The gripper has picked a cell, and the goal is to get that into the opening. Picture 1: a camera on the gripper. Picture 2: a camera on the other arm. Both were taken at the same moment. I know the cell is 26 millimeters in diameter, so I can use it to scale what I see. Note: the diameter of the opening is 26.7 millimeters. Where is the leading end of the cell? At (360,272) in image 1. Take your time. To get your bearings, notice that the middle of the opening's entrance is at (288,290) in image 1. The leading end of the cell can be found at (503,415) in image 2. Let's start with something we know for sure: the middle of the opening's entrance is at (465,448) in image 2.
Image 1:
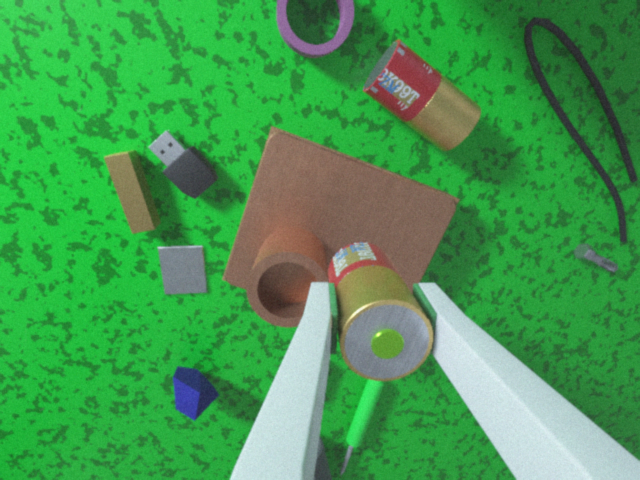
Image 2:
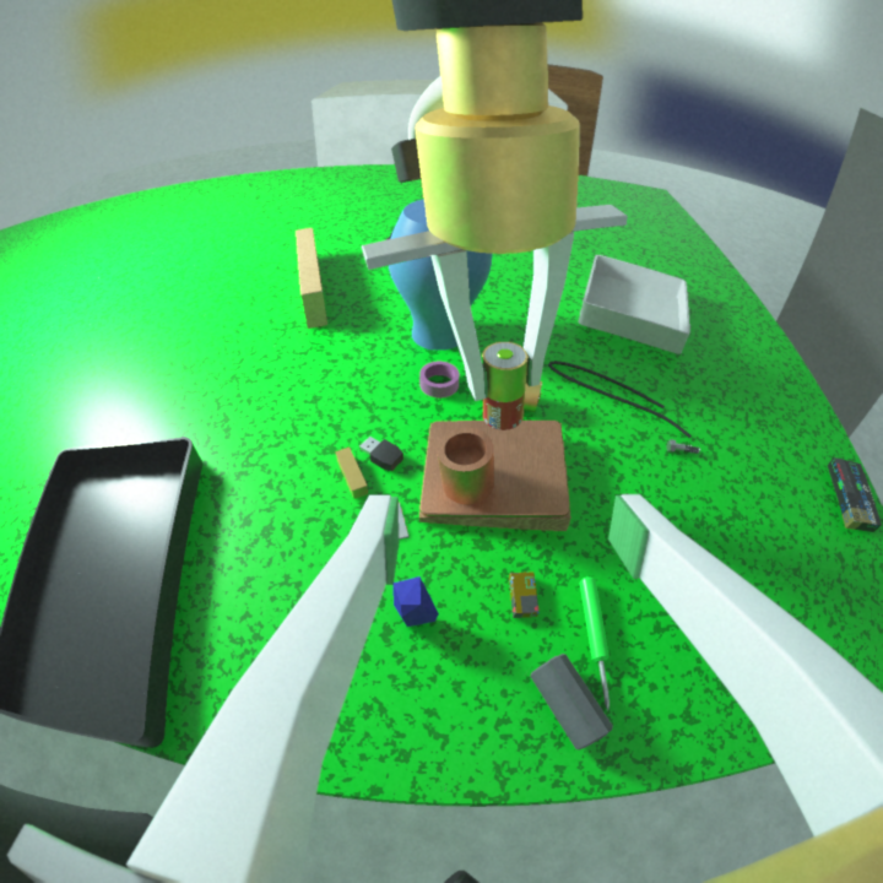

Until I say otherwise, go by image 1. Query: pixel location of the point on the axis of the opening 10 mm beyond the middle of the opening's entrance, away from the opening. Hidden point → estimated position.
(286,301)
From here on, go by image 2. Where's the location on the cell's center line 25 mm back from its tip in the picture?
(504,387)
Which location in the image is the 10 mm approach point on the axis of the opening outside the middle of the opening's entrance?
(464,438)
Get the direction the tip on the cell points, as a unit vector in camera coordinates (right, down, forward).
[0.06, 0.66, 0.75]
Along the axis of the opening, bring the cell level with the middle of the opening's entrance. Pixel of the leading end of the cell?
(503,423)
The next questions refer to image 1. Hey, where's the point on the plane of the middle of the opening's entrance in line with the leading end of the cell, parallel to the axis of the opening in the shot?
(358,265)
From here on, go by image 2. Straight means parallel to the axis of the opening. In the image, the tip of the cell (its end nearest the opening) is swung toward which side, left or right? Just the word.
left
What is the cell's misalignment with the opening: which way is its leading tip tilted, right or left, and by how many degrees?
Left, 2 degrees
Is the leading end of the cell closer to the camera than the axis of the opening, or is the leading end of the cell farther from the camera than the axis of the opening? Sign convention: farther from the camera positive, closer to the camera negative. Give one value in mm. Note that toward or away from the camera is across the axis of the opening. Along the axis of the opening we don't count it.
20.1
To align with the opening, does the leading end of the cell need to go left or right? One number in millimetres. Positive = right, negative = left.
-25.0
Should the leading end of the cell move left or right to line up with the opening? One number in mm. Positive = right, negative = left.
-25.0
